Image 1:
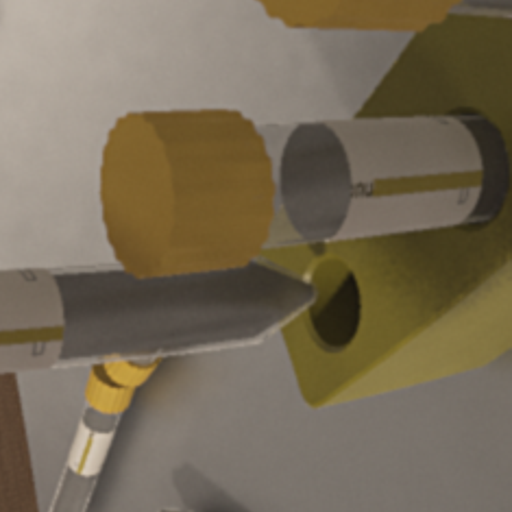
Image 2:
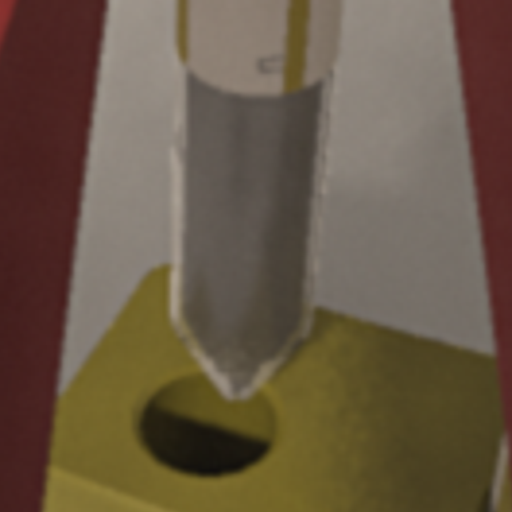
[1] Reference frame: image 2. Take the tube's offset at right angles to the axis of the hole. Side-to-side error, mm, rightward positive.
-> 3 mm

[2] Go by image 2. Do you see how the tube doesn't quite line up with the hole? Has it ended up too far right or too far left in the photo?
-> It's ended up too far right.

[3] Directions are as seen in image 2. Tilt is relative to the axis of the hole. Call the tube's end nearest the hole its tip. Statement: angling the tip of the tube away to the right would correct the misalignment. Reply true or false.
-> true

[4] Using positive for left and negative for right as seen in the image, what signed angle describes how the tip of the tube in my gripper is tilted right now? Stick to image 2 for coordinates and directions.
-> 2°

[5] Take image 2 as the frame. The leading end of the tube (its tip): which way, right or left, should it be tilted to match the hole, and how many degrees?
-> Right, 2°
